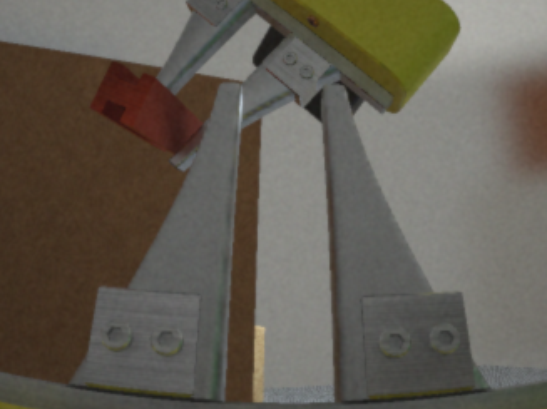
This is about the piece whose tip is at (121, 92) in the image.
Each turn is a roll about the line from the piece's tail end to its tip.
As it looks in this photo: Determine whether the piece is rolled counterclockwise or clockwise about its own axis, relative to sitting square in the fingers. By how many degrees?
Counterclockwise, 20°
